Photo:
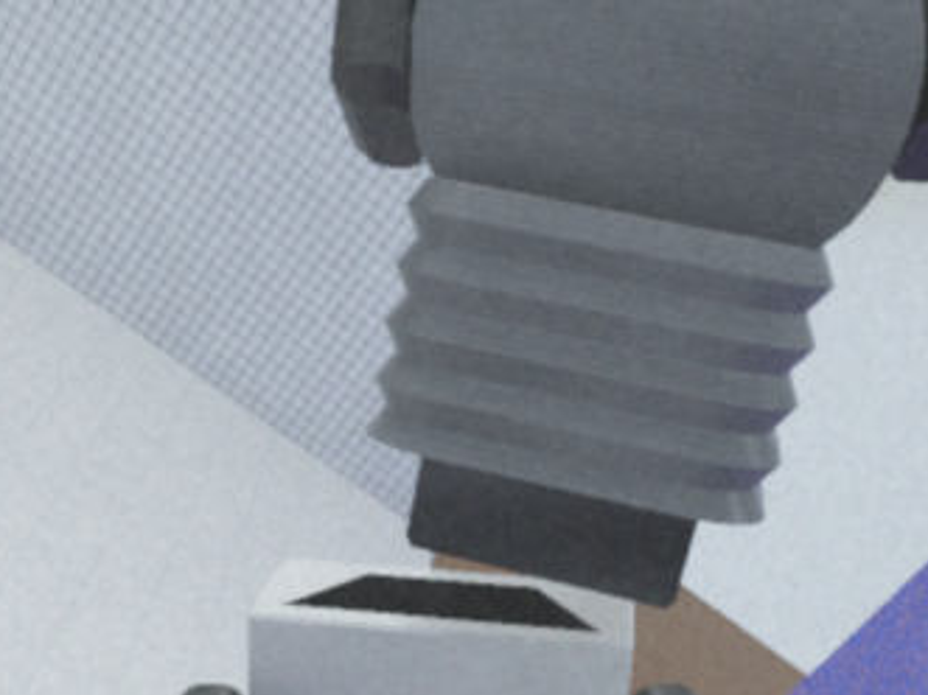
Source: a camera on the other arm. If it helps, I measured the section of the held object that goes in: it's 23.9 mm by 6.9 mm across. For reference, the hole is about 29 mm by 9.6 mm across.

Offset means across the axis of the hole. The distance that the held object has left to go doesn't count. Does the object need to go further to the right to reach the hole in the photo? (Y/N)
N
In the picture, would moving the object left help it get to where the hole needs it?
Yes
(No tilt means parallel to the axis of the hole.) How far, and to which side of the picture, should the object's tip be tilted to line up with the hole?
8.6° to the right
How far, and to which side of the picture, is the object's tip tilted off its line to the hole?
8.6° to the left
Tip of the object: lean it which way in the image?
Right
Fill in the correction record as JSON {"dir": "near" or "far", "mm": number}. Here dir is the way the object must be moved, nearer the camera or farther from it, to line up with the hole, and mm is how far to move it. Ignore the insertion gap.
{"dir": "far", "mm": 2.0}
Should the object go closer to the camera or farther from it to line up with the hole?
Farther
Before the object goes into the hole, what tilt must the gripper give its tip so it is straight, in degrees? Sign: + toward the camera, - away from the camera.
-3.2°
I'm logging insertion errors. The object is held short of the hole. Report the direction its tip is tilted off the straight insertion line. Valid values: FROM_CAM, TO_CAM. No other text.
TO_CAM
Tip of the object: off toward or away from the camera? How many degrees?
Toward, 3.2°
